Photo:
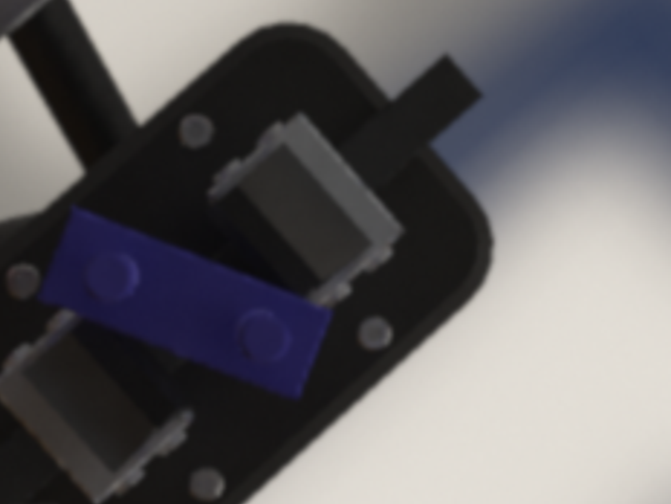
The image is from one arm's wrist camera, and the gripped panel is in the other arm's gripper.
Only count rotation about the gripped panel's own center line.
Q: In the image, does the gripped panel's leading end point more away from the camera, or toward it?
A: toward
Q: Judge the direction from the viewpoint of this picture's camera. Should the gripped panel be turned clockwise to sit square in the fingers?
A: yes
